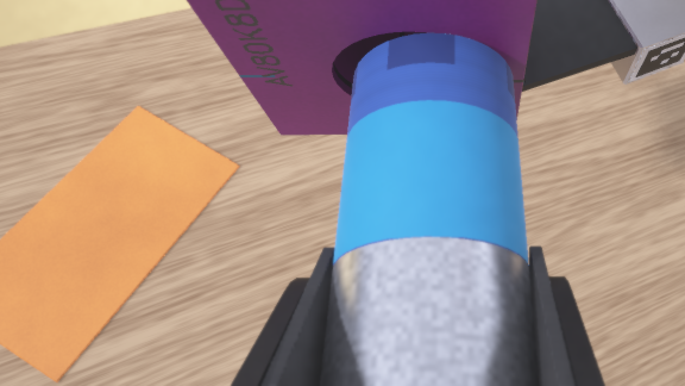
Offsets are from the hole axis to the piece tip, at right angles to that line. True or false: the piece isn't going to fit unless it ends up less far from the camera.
False

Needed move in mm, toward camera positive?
-1.0 mm

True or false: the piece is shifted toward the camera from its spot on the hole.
True

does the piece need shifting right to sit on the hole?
no

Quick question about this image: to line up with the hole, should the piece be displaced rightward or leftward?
It should be displaced leftward.

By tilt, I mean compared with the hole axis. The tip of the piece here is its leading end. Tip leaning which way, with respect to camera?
Away from the camera.

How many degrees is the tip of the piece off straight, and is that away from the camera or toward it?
8.2°, away from the camera

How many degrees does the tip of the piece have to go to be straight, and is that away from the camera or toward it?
8.2°, toward the camera
